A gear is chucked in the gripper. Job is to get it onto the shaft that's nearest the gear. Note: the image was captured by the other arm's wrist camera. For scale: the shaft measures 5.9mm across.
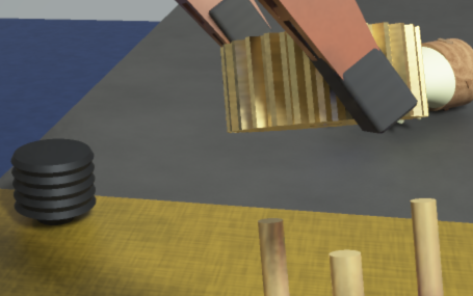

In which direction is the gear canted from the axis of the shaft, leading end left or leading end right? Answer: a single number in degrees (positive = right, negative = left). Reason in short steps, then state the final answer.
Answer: Leading end at (325, 124)
10 mm back along its center line: (320, 72)
If it were straight, that would be at (321, 72)
The difference has a component of 0.7 px left
At about 5.36 px/mm, that's 0.7 / 5.36 = 0.1 mm
Its back end leans asin(0.1 / 10) = 1° that way, so its leading end points right
Answer: 1

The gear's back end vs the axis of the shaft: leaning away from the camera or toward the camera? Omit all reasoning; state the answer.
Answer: Away

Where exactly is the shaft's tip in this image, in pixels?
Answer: (344, 253)

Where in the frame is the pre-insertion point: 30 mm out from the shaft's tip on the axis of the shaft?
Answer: (331, 97)

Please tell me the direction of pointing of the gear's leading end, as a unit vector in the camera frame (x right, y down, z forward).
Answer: [0.07, 0.99, -0.09]

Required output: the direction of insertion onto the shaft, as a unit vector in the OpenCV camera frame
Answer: [0.09, 1.00, 0.03]

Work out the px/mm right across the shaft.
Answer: 5.4

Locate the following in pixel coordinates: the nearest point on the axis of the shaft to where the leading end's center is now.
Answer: (334, 123)

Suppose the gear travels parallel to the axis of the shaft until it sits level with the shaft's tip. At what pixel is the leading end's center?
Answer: (336, 254)
